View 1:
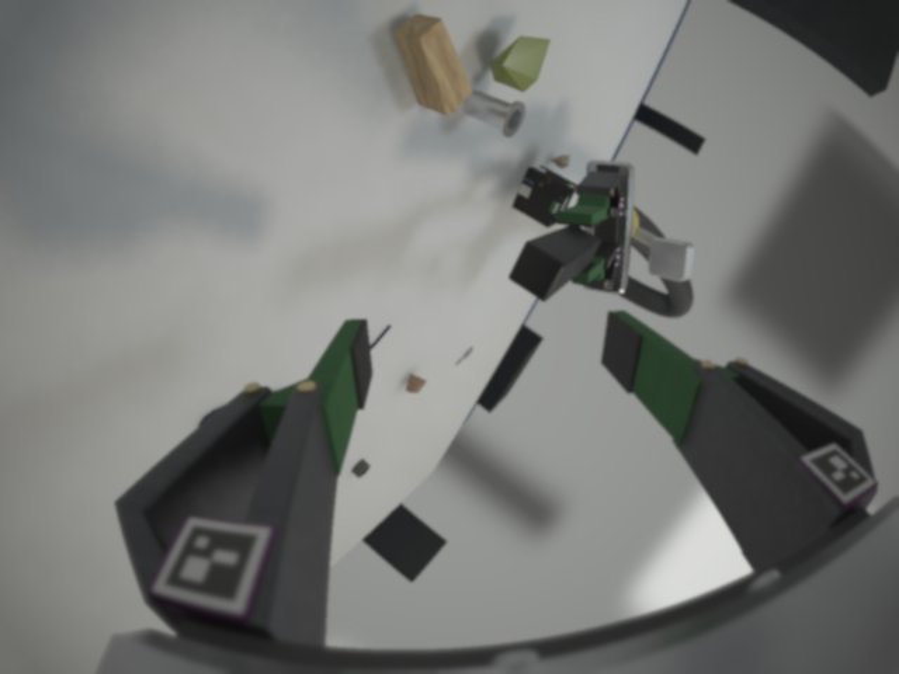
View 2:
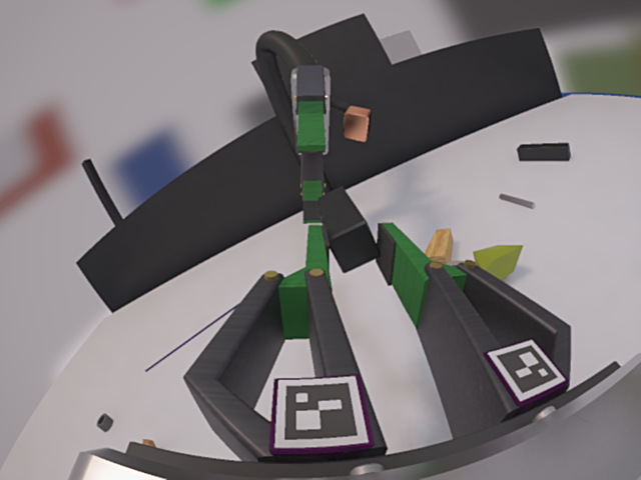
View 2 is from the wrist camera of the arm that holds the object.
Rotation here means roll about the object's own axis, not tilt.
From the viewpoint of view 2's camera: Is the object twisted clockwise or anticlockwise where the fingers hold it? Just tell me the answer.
Anticlockwise
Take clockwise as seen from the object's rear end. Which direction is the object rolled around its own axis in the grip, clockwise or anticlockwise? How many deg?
25° anticlockwise
